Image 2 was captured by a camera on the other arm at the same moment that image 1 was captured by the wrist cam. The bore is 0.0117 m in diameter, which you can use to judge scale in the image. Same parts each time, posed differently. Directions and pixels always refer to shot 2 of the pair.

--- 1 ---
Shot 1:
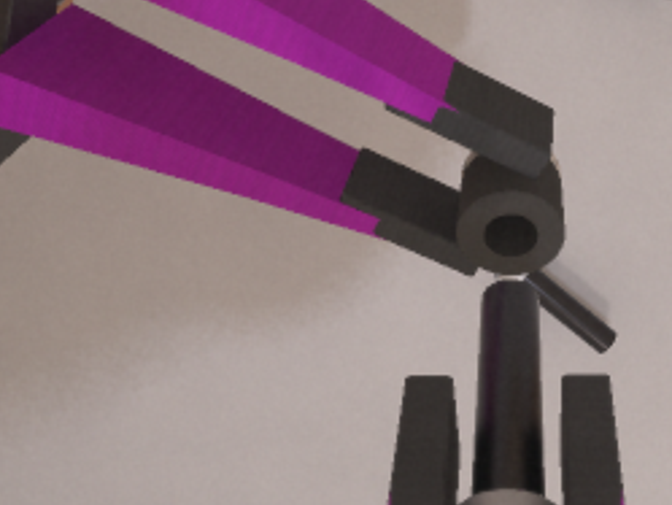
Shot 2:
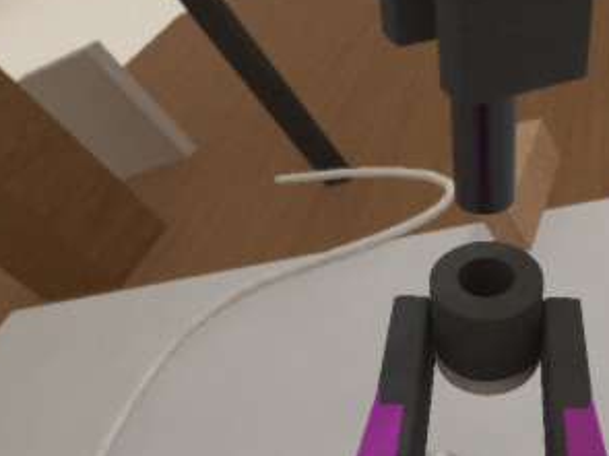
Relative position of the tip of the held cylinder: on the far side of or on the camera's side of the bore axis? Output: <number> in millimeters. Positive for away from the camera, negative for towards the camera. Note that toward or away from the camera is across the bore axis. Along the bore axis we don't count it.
0.0
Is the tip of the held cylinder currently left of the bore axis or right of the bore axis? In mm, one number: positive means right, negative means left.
0.0

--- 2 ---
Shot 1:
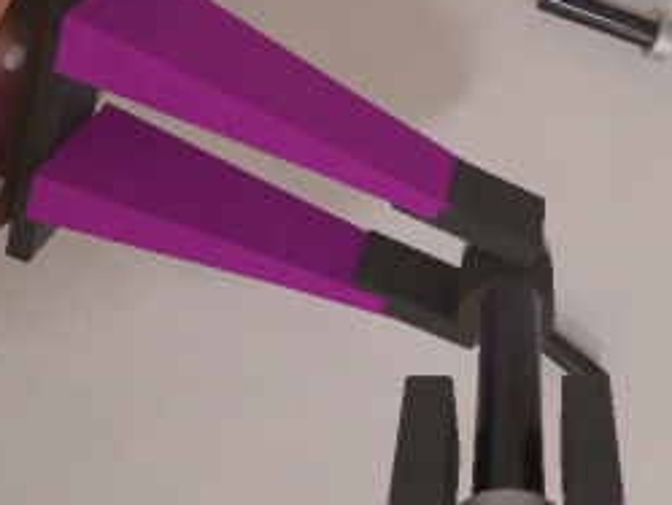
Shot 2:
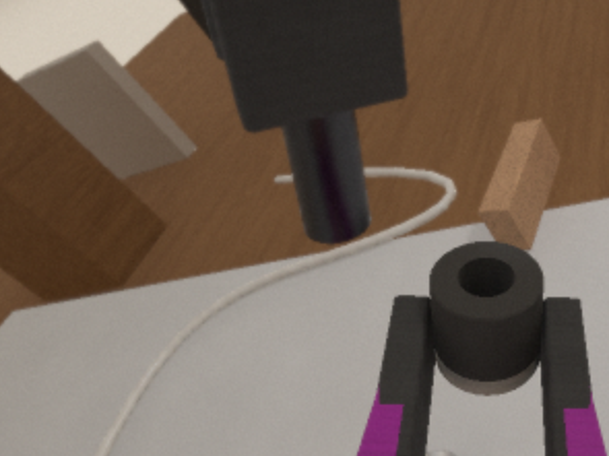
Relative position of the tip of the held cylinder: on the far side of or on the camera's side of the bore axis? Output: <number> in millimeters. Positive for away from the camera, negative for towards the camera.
-6.8
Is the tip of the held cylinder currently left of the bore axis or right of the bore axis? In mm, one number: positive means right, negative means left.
-26.2

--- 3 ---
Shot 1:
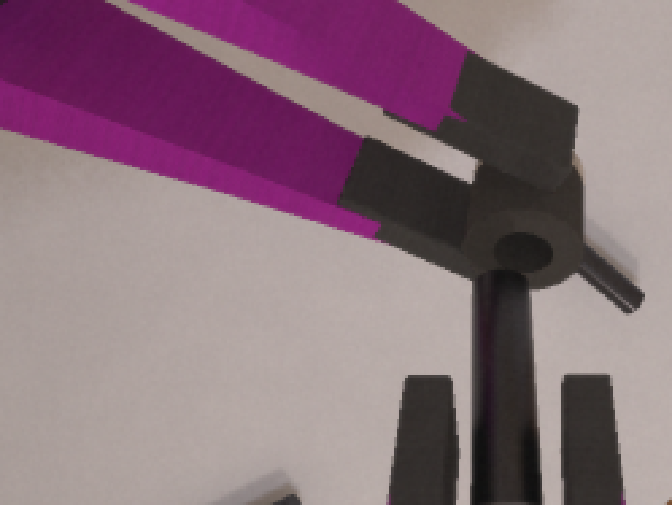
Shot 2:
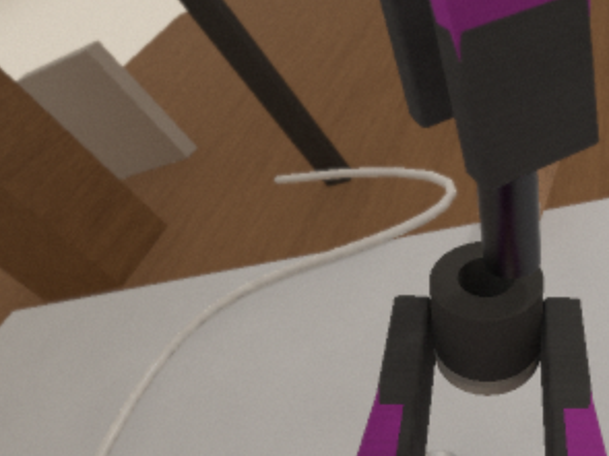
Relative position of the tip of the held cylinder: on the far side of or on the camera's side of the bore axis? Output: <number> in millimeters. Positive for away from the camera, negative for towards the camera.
-1.7
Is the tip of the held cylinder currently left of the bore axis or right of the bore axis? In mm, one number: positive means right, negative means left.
5.1

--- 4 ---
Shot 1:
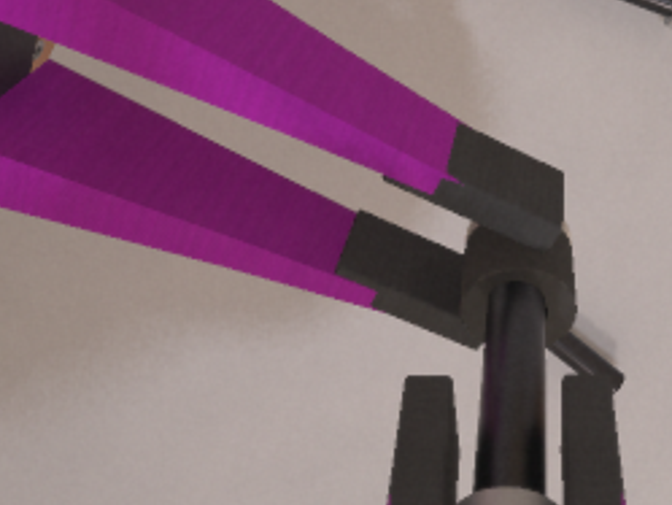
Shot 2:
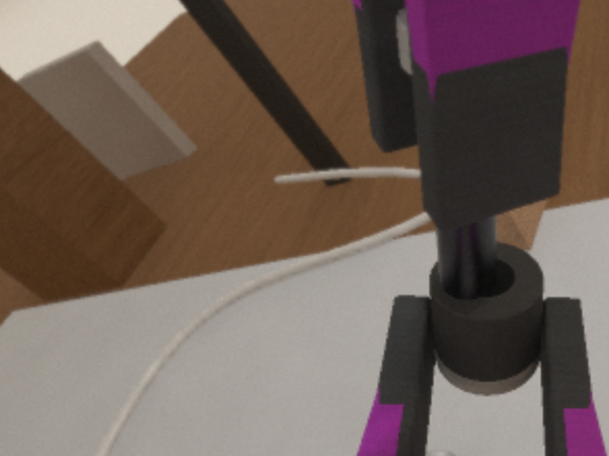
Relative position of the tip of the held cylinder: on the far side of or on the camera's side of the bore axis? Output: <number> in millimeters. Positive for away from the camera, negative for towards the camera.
-2.1
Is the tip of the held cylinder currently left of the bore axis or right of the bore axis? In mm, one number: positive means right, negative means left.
-3.6

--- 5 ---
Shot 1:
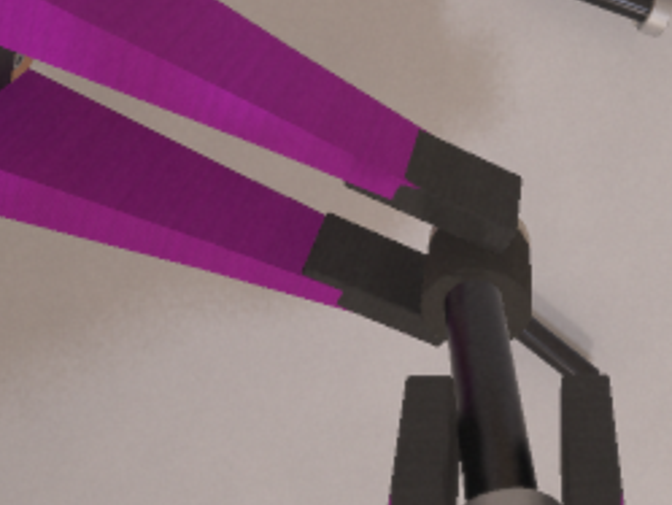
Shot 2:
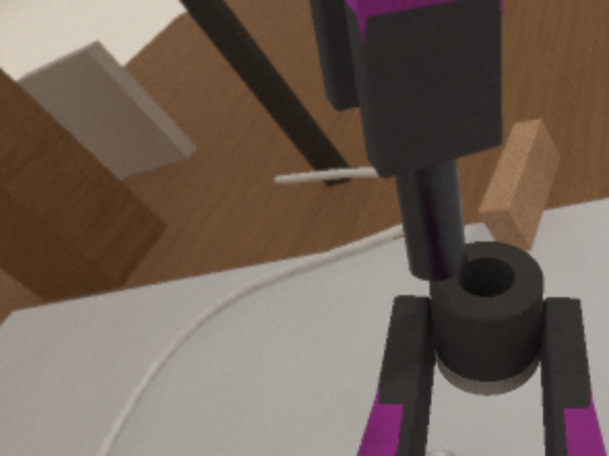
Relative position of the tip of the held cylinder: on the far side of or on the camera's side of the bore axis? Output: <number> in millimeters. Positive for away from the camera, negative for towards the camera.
-3.8
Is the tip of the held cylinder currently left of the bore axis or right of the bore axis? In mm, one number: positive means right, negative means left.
-9.3
